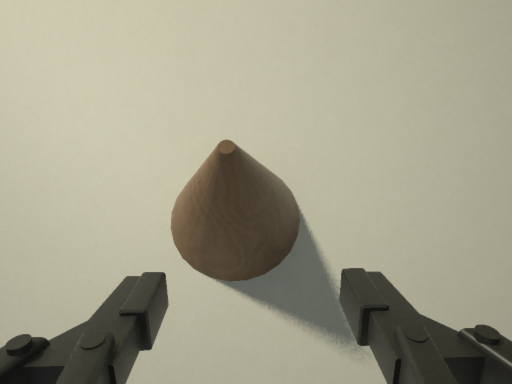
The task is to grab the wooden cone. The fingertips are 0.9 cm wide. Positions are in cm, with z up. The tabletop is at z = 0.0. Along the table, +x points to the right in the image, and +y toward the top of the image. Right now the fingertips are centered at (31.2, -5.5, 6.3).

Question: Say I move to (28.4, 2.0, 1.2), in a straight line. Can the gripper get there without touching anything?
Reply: No

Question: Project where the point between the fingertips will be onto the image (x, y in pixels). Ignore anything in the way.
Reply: (203, 168)

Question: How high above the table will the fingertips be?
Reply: 1.2 cm
